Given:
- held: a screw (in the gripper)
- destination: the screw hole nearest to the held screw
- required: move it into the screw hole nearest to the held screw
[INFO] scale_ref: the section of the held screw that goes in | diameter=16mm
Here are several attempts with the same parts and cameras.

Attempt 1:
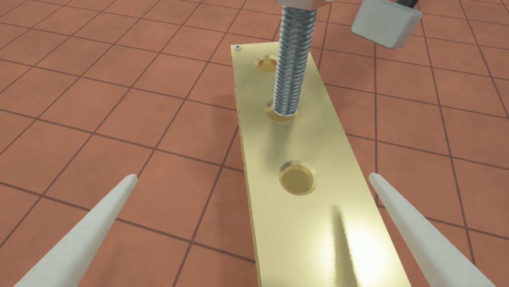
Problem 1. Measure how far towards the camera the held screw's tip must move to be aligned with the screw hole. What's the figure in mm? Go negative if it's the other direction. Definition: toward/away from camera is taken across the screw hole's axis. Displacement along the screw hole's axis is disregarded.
-0.3
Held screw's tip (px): (284, 108)
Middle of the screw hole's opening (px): (280, 110)

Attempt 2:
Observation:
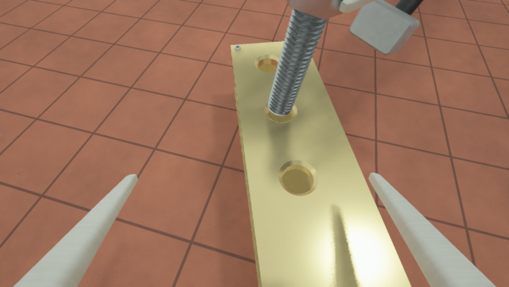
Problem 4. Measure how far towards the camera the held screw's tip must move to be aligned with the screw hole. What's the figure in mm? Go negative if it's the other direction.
-1.6
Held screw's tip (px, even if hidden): (279, 107)
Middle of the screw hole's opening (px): (280, 110)
